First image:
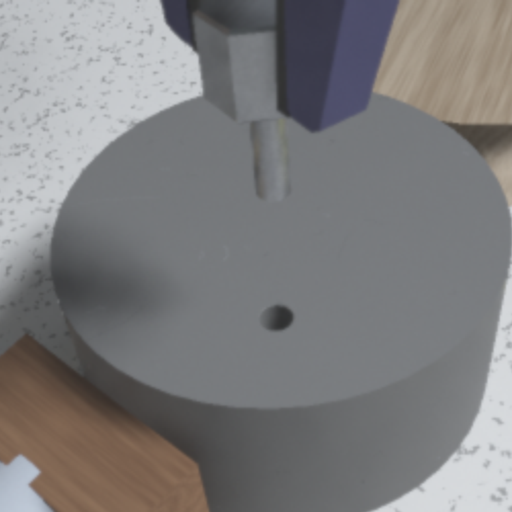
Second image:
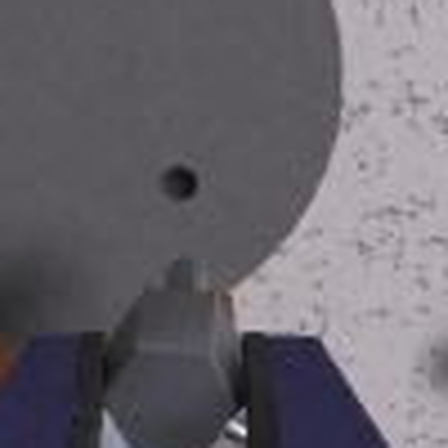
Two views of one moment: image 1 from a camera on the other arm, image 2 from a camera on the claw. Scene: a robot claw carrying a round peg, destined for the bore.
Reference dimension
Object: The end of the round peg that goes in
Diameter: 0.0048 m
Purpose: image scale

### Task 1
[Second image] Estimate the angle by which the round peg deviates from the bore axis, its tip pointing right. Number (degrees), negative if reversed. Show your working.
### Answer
Tip at (186, 275)
20 mm back along its center line: (175, 361)
If it were straight, that would be at (187, 365)
The difference has a component of 11.7 px left
At about 9.26 px/mm, that's 11.7 / 9.26 = 1.3 mm
Its back end leans asin(1.3 / 20) = 4° that way, so its tip points right
Answer: 4
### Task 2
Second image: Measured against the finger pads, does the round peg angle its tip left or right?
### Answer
Right
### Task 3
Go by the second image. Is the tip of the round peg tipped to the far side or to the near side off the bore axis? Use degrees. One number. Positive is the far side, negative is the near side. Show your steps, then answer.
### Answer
If it were straight, the round peg would be seen about 29° from end-on
It's seen about 27° from end-on
Its back end leans 29 - 27 = 2° to the near side, so its tip points to the far side
Answer: 2
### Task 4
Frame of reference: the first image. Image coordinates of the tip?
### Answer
(273, 190)
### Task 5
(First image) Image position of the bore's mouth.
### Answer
(276, 317)
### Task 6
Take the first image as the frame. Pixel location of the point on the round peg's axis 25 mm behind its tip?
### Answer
(259, 28)
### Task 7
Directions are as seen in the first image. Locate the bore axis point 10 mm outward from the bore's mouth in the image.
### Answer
(272, 274)
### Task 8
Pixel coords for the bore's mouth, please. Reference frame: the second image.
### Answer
(178, 184)
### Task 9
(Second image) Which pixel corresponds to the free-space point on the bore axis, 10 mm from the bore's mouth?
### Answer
(178, 217)
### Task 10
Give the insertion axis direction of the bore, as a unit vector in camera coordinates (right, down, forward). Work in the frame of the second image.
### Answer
[0.00, -0.34, 0.94]
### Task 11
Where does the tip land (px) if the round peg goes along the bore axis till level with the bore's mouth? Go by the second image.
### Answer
(185, 180)
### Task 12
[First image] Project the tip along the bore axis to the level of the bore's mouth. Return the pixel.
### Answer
(283, 319)
